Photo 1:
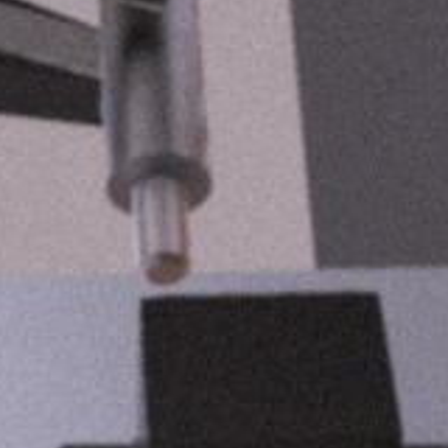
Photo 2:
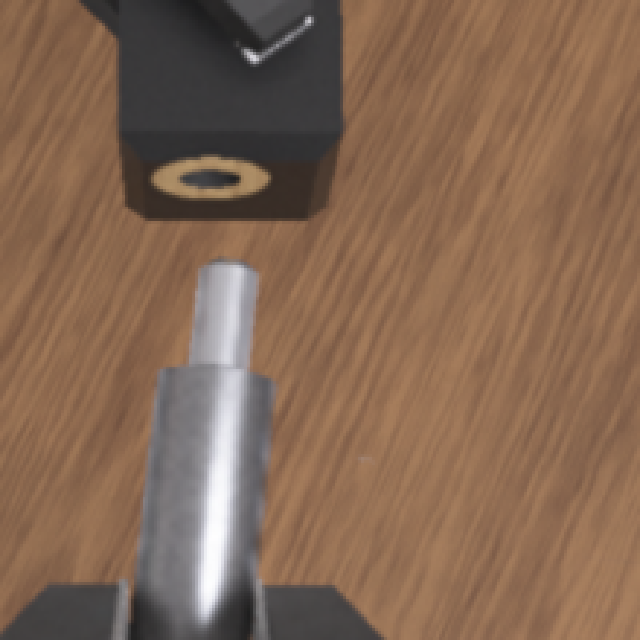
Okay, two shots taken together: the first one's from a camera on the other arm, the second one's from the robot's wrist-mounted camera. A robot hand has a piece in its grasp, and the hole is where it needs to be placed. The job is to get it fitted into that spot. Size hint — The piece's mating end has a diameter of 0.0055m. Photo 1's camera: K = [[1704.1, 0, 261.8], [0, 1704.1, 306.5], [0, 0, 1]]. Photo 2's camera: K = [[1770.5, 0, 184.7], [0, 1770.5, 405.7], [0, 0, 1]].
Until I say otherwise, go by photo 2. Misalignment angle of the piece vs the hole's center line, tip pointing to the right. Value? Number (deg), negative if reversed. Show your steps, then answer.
Tip at (230, 264)
30 mm back along its center line: (194, 588)
If it were straight, that would be at (230, 590)
The difference has a component of 35.2 px to the left
At about 11.32 px/mm, that's 35.2 / 11.32 = 3.1 mm
Its rear end leans asin(3.1 / 30) = 6° that way, so its tip points to the right
=> 6
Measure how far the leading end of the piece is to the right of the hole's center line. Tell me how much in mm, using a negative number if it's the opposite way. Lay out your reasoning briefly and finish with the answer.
Tip at (230, 264), hole at (210, 179)
Gap along the axis ≈ 9.6 mm
Pushed straight in, it lands at (230, 165)
Its miss has a component of 19.5 px to the right
Scale that way ≈ 10.63 px/mm
Offset = 19.5 / 10.63 = 1.8 mm
=> 1.8
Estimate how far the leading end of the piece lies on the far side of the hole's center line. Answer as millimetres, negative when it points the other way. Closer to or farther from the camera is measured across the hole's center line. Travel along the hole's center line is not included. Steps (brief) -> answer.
Photo 2: tip at (230, 264), hole at (210, 179)
Photo 1: tip at (164, 274), hole at (211, 338)
Let g be the gap along the axis, d the offset away from photo 2's camera, and s the offset to the right in photo 2
s ≈ 1.8 mm
In photo 2 it looks 7.8 mm out along the axis: 0.94 g + 0.33 d = 7.8
In photo 1 it looks -4.1 mm across the axis (right is positive): 0.99 d - 0.11 s = -4.1
Solving: g = 9.7 mm, d = -3.9 mm
=> -3.9
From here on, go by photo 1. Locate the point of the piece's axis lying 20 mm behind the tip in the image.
(155, 119)
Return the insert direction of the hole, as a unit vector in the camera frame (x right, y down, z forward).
[0.09, 0.76, -0.64]
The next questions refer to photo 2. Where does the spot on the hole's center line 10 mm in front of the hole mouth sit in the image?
(210, 280)
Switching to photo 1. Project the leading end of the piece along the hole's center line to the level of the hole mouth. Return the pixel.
(169, 350)
